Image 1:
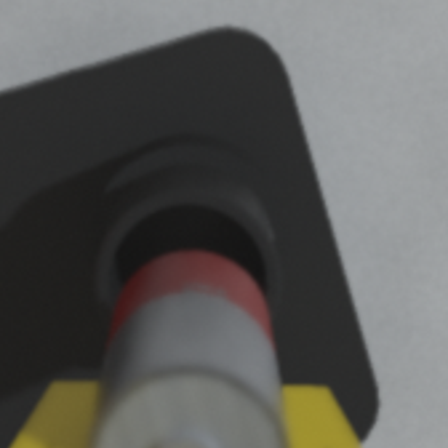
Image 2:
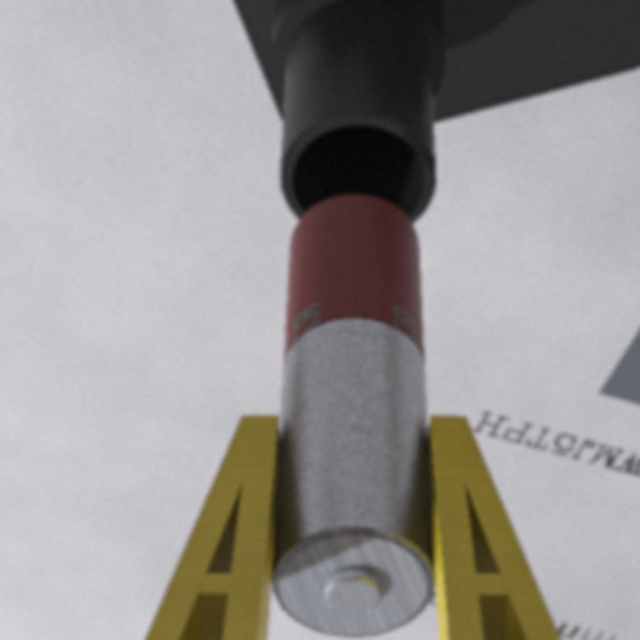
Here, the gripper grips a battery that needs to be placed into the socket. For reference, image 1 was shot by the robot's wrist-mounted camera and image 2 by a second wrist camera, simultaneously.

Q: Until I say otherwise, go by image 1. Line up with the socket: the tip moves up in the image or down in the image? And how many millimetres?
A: Up, 1.8 mm

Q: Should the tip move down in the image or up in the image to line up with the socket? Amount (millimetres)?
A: Up, 1.8 mm

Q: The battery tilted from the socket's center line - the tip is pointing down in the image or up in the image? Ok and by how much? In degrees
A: Up, 1.2°

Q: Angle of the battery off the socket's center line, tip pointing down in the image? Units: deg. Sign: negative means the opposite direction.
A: -1.2

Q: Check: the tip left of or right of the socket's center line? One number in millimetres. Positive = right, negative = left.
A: 0.4

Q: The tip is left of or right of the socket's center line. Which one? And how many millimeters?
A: Right, 0.4 mm
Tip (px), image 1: [191, 327]
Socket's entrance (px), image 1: [188, 283]
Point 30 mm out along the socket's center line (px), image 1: [186, 336]
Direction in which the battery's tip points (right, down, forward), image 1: [0.00, -0.21, 0.98]
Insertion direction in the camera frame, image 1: [0.00, -0.19, 0.98]
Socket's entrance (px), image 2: [358, 181]
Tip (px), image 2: [354, 247]
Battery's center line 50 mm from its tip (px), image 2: [353, 587]
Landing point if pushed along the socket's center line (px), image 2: [355, 168]
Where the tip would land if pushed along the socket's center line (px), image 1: [191, 301]
